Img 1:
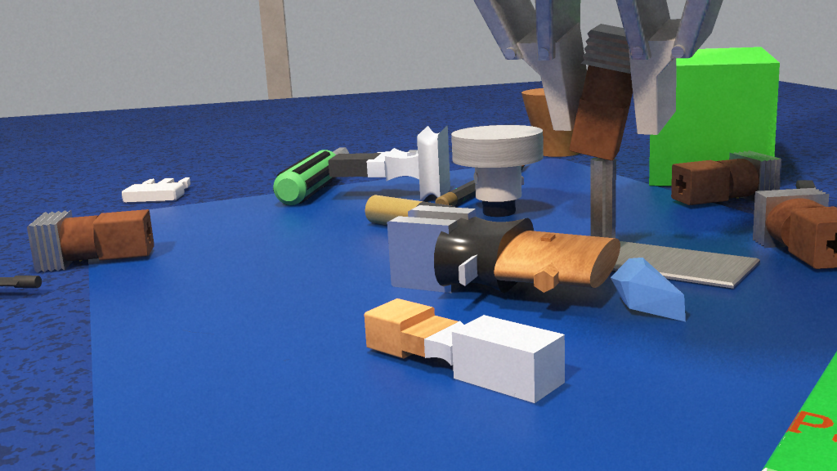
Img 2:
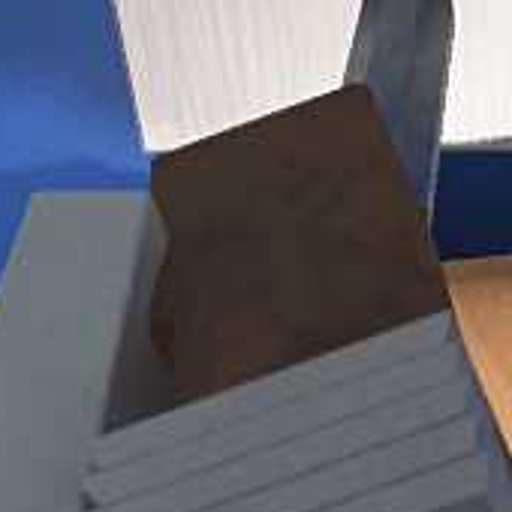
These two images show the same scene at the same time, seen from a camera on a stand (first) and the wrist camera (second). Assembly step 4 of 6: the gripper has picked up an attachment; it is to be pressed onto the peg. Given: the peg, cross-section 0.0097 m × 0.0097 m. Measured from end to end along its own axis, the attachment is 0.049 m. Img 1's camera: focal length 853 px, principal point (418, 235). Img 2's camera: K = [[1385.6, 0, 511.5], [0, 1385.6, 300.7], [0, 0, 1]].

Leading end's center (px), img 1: (594, 150)
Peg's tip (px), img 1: (603, 159)
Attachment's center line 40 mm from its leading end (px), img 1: (615, 55)
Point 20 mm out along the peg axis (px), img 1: (603, 110)
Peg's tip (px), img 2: (370, 222)
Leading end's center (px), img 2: (299, 208)
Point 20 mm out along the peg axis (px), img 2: (342, 376)
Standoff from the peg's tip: 2.5 mm
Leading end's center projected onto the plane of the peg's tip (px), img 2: (303, 191)
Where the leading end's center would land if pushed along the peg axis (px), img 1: (594, 156)
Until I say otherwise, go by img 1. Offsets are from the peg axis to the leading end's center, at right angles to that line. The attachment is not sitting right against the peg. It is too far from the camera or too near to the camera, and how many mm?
Too far from the camera, by 5.0 mm.
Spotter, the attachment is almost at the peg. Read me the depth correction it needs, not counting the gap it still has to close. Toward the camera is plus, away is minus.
+5.0 mm
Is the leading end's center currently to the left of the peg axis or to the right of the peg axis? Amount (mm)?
Left, 3.6 mm
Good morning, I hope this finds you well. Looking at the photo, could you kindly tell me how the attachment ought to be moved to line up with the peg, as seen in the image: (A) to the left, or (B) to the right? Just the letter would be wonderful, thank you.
B
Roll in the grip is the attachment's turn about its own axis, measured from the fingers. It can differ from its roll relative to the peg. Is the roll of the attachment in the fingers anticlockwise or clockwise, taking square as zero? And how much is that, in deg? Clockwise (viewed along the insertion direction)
Anticlockwise, 14.9 degrees
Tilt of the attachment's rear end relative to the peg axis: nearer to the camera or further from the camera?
Nearer
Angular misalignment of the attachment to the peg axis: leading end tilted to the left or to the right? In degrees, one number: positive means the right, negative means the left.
-12.1
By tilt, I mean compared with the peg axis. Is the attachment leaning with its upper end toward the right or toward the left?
Its upper end is leaning toward the right.
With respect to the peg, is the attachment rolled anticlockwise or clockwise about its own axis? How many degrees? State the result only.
Anticlockwise, 15.6 degrees
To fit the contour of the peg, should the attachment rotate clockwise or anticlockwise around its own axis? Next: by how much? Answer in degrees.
Clockwise, 15.6 degrees
